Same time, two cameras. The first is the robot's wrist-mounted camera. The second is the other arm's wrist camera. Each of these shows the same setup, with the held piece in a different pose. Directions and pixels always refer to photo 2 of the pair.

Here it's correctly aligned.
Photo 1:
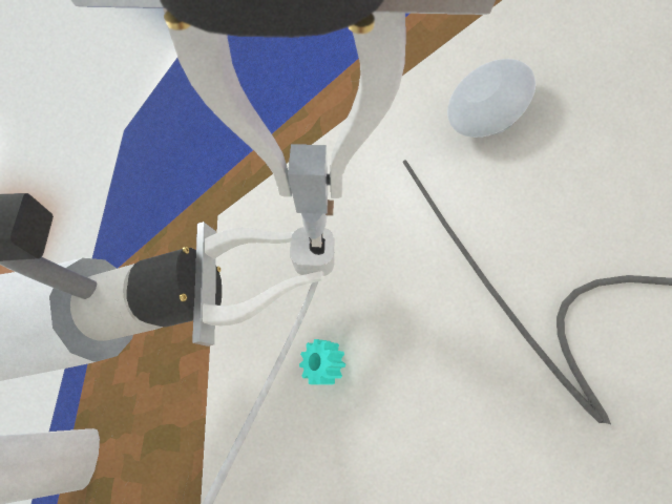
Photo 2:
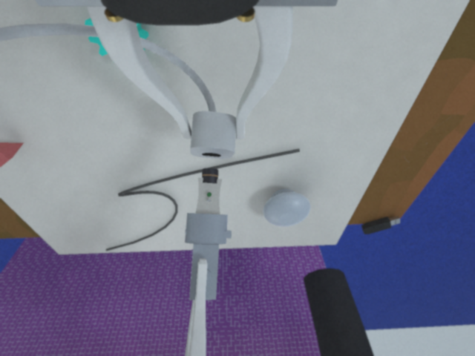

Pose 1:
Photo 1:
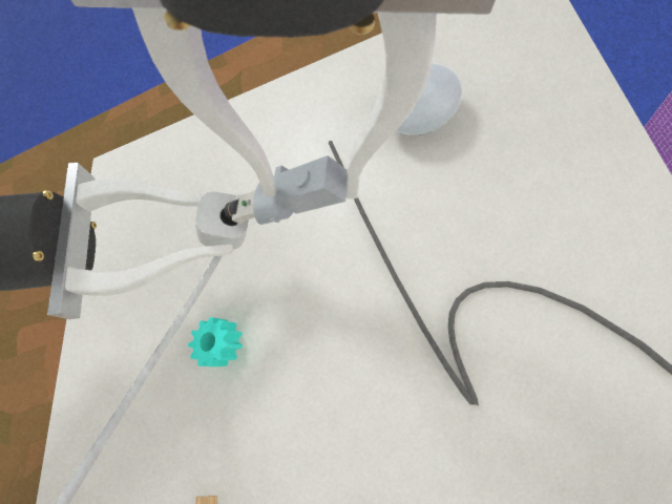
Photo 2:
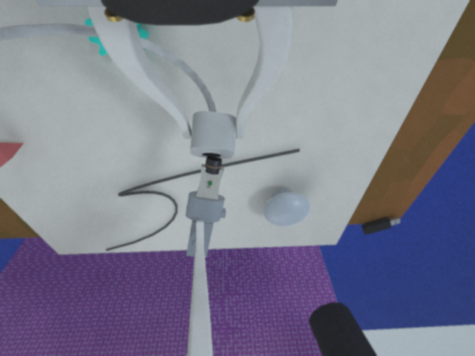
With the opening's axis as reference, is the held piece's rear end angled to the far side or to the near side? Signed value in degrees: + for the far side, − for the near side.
32
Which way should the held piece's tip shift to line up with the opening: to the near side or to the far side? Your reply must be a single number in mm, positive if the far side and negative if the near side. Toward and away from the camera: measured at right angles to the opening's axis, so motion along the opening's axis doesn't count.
0
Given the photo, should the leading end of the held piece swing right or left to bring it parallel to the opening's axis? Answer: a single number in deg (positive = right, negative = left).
-7
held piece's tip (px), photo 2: (214, 158)
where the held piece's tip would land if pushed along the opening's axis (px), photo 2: (214, 155)
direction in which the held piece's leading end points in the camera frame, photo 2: [0.22, -0.89, -0.39]
